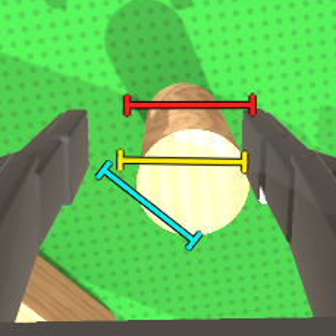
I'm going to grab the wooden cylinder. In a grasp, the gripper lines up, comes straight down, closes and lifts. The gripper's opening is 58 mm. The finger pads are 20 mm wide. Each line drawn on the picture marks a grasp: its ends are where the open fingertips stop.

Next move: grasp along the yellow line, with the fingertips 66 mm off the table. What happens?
It's held firmly, and lifts cleanly.
